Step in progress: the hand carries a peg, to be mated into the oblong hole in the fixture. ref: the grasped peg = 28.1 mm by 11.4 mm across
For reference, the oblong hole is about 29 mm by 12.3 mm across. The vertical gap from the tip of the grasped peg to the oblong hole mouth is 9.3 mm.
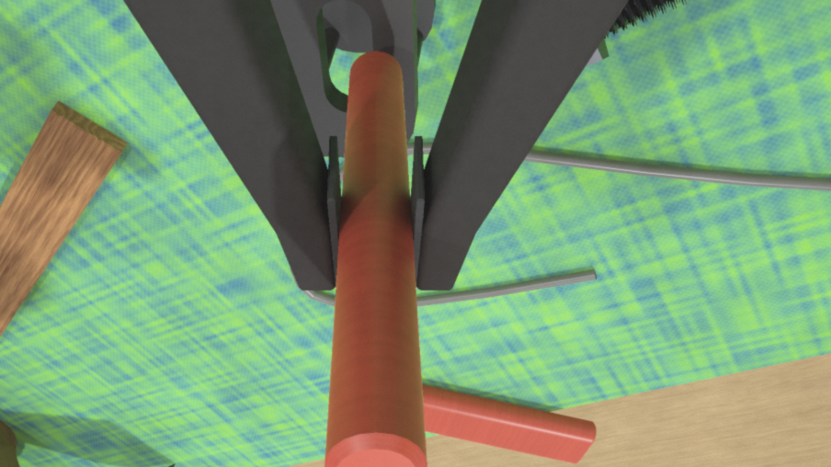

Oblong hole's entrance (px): (346, 59)
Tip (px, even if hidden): (375, 109)
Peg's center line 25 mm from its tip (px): (375, 166)
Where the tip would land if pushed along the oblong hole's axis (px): (381, 86)
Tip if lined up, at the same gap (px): (340, 82)
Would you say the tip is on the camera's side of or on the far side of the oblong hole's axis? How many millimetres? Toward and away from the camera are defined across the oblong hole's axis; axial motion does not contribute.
4.2 mm to the far side
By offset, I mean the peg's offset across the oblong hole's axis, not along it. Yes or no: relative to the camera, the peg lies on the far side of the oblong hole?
Yes
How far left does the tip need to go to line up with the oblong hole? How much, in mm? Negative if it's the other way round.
9.1
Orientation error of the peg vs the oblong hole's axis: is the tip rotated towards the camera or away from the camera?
Away
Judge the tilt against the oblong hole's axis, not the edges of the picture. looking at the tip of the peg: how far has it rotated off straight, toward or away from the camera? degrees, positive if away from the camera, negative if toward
+10°
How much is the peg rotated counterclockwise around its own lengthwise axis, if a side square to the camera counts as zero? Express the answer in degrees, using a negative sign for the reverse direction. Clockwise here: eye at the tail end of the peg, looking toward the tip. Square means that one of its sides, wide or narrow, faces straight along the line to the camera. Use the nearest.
0
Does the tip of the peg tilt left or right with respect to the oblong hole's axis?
Left
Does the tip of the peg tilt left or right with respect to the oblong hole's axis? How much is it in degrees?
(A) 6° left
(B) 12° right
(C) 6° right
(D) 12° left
A
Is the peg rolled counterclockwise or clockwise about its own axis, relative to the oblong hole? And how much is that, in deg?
3° clockwise
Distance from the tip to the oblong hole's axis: 10.1 mm
